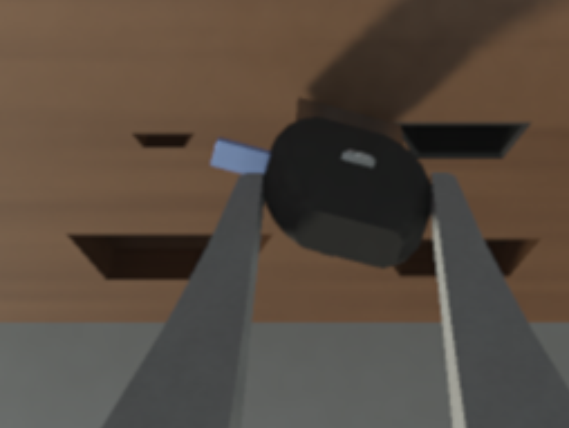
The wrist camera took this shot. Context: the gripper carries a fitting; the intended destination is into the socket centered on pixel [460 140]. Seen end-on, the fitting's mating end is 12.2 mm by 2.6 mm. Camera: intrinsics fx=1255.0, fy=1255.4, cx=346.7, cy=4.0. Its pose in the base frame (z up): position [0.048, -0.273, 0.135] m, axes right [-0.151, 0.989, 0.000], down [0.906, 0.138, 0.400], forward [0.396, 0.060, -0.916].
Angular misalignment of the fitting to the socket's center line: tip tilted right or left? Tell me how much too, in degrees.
1 degree left
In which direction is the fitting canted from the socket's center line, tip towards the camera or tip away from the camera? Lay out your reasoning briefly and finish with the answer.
Tip at [346, 120]
30 mm back along its center line: [348, 238]
If it were straight, that would be at [345, 277]
The difference has a component of 36.8 px towards the camera
At about 9.1 px/mm, that's 36.8 / 9.1 = 4.0 mm
Its back end leans asin(4.0 / 30) = 8° that way, so its tip points away from the camera
Answer: Away
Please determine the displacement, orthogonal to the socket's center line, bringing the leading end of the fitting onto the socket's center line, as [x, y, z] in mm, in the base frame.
[1.1, 13.6, 0.0]
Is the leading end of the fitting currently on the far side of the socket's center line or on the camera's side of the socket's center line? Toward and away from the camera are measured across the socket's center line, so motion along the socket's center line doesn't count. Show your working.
Tip at [346, 120], socket at [460, 140]
Gap along the axis ≈ 0.8 mm
Pushed straight in, it lands at [346, 117]
Its miss has a component of 32.8 px towards the camera
Scale that way ≈ 7.59 px/mm
Offset = 32.8 / 7.59 = 4.3 mm
Answer: Camera's side
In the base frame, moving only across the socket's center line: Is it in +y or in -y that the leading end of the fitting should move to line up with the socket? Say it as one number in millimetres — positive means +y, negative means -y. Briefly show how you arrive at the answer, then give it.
Move right ≈ 12.9 mm, along [-0.24, 0.97, 0.00]
Move away from the camera ≈ 4.3 mm, along [0.97, 0.24, 0.00]
y: 12.9 × 0.97 + 4.3 × 0.24 = 13.5 mm
Answer: 13.5
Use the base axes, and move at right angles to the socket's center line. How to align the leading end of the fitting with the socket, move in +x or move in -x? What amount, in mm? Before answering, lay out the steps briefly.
Move right ≈ 12.9 mm, along [-0.24, 0.97, 0.00]
Move away from the camera ≈ 4.3 mm, along [0.97, 0.24, 0.00]
x: 12.9 × -0.24 + 4.3 × 0.97 = 1.1 mm
Answer: 1.1 mm +x
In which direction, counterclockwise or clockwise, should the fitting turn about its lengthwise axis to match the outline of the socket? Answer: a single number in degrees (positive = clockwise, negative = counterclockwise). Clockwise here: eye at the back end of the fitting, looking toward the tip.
-16
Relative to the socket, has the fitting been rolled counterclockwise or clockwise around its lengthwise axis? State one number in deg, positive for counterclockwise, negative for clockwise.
-16
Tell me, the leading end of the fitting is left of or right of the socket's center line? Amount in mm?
12.9 mm left
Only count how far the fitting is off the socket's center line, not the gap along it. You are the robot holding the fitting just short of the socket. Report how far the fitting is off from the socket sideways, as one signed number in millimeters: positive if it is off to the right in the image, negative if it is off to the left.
-12.9 mm
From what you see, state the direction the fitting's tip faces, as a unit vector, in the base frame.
[0.14, 0.01, -0.99]
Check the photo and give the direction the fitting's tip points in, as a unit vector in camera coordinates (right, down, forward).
[-0.01, -0.27, 0.96]
